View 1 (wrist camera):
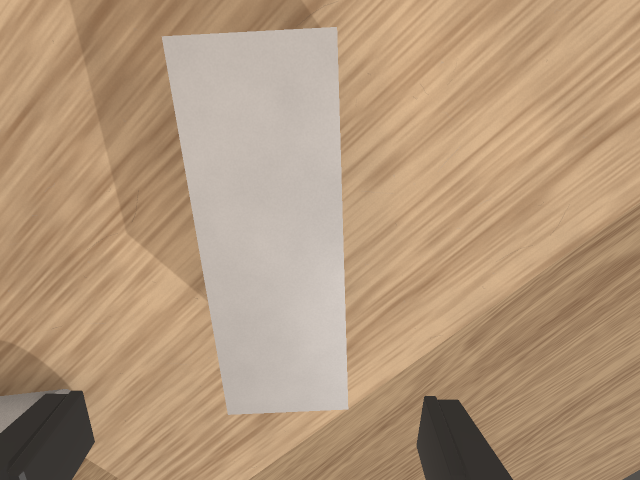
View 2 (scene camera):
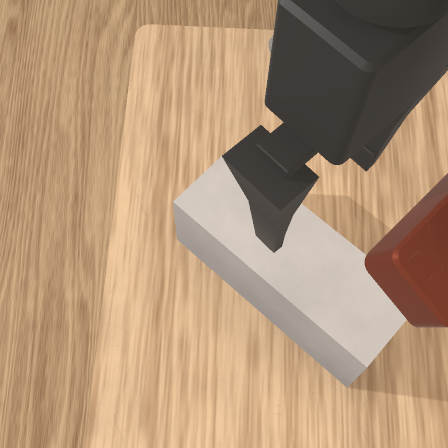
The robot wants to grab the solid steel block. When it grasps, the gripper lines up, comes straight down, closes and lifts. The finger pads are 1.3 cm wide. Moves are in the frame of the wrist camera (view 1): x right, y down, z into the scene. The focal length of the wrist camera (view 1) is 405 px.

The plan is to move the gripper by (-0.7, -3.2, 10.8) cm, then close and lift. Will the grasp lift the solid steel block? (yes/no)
no

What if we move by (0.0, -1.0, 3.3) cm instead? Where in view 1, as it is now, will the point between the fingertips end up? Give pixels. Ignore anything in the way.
(273, 328)

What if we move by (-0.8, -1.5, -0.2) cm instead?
(209, 342)

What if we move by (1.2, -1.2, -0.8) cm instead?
(316, 368)

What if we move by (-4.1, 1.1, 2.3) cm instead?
(107, 419)

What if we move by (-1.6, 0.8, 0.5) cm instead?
(180, 447)

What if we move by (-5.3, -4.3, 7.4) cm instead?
(147, 215)

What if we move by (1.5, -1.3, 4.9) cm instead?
(328, 307)
